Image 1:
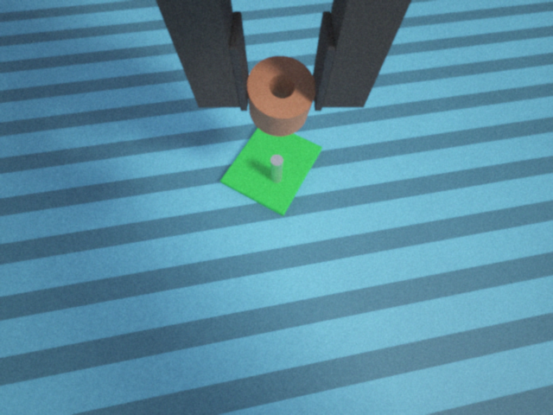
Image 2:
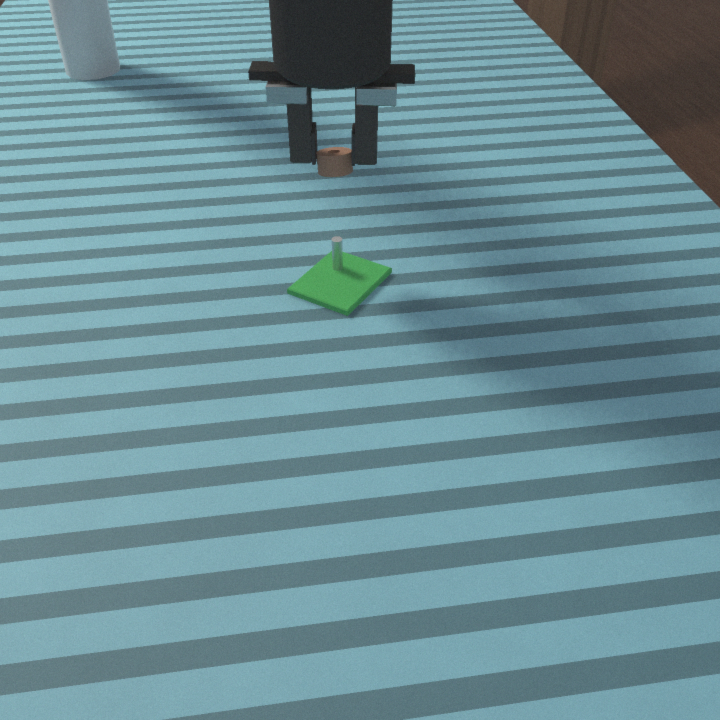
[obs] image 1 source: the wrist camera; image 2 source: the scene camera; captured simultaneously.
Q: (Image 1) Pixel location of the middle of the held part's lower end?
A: (278, 109)
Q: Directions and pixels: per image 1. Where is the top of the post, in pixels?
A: (276, 160)
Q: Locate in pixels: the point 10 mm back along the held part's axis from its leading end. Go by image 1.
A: (280, 93)
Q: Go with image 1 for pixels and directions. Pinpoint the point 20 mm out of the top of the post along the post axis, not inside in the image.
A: (277, 139)
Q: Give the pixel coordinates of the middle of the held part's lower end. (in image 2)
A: (335, 172)
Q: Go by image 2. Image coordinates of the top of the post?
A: (336, 239)
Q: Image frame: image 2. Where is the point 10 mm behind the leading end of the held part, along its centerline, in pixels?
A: (334, 157)
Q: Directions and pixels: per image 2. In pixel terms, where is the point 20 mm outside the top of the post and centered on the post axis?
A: (336, 213)
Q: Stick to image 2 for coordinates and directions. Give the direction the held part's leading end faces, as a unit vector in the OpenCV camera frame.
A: [0.06, 0.87, 0.49]
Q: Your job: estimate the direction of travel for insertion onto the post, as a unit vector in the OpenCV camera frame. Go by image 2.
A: [0.01, 0.76, 0.65]
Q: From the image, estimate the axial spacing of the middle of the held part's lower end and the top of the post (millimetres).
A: 48
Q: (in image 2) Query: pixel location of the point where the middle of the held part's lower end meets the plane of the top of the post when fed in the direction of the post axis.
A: (337, 234)
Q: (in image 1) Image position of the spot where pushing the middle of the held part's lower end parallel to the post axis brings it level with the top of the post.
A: (276, 168)
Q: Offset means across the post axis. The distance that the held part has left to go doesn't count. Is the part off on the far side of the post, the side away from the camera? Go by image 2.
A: Yes
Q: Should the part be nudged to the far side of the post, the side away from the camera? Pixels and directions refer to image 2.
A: No
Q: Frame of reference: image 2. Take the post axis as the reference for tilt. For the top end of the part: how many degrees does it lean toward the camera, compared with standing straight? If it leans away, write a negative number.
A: -11°
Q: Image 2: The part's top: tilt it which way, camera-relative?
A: Toward the camera.
